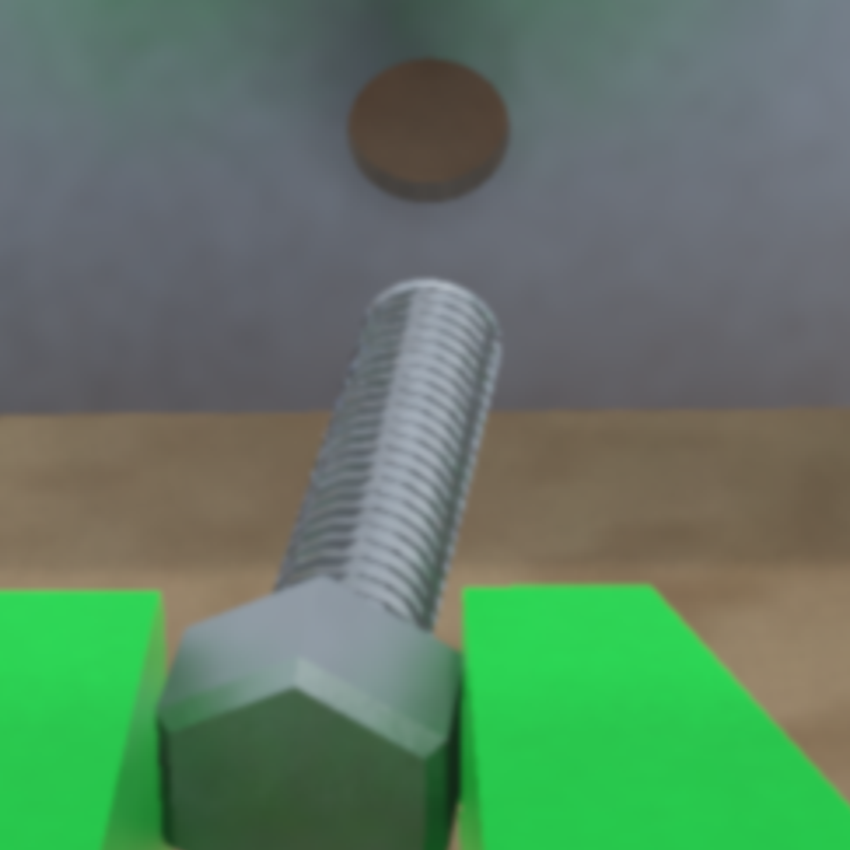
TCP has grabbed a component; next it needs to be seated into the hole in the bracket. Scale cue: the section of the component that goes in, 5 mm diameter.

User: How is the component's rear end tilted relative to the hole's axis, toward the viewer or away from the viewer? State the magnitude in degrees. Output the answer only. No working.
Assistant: 0.6° toward
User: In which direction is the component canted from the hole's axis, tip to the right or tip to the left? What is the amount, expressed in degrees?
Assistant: 9.6° right
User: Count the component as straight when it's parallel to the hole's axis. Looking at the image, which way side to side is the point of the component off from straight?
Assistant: Right
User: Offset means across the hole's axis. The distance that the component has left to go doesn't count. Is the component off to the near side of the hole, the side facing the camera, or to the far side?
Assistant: far
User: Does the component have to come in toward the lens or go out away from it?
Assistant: in
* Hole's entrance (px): (428, 131)
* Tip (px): (432, 337)
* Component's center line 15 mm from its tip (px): (355, 603)
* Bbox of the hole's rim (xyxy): [347, 58, 509, 202]
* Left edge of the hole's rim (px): (347, 134)
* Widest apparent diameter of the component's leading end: 140 px
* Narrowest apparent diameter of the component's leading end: 117 px
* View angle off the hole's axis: 27.5°
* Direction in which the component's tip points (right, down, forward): [0.13, -0.43, 0.89]
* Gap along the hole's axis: 7 mm
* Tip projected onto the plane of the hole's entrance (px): (428, 234)
